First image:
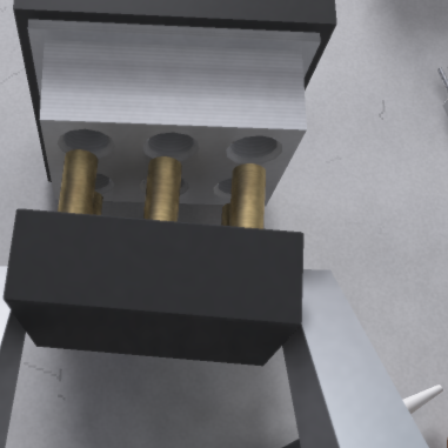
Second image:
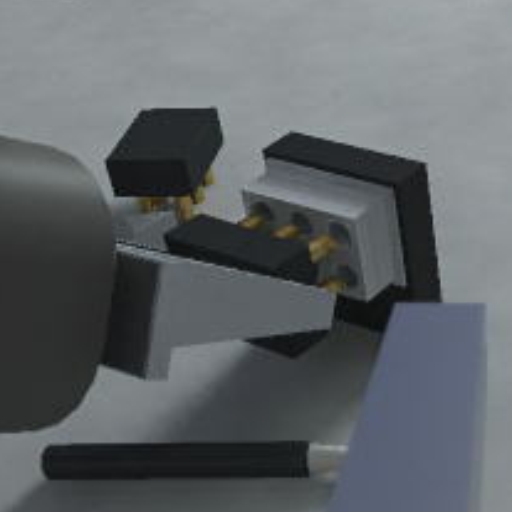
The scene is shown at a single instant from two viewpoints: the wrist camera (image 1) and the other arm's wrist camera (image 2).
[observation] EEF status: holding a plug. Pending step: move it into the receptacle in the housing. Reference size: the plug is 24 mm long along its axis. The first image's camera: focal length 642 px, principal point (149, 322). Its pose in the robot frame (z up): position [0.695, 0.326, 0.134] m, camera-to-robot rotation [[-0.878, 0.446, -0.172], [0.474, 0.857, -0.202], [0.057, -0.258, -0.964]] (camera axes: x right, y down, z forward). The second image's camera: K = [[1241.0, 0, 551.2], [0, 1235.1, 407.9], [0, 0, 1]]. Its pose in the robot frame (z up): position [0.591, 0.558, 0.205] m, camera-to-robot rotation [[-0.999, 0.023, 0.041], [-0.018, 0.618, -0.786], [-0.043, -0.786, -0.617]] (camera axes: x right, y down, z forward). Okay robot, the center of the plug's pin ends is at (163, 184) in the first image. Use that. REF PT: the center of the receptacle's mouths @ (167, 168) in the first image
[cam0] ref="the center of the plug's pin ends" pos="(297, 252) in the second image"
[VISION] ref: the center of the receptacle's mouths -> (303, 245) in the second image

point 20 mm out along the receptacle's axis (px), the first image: (167, 294)
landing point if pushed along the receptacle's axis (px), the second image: (302, 248)
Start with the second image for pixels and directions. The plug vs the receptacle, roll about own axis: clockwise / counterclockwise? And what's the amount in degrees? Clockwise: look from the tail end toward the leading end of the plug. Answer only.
counterclockwise, 3°
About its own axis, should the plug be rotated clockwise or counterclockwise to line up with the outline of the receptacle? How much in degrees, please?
clockwise, 3°
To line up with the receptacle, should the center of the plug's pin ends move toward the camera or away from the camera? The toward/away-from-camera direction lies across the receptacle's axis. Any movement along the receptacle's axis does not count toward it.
toward
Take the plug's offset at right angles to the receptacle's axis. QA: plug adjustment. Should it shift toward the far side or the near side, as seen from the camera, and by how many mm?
Near side, 0.9 mm
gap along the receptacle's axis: 2.3 mm
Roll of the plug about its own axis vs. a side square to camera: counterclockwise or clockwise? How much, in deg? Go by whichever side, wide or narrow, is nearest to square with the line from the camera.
clockwise, 34°
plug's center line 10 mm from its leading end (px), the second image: (269, 270)
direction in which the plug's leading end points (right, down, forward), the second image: [0.56, -0.53, 0.64]
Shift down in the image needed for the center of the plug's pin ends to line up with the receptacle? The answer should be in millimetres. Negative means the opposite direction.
-0.4
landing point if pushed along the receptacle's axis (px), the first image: (163, 171)
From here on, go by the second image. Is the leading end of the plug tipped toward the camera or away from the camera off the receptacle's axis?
toward
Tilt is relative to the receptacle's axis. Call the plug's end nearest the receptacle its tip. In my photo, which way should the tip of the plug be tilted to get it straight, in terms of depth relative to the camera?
Away from the camera
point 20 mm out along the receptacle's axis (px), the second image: (251, 283)
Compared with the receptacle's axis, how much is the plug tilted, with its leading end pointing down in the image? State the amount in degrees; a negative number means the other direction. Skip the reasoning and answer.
3
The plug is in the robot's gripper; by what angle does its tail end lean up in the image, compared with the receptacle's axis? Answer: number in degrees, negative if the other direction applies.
3
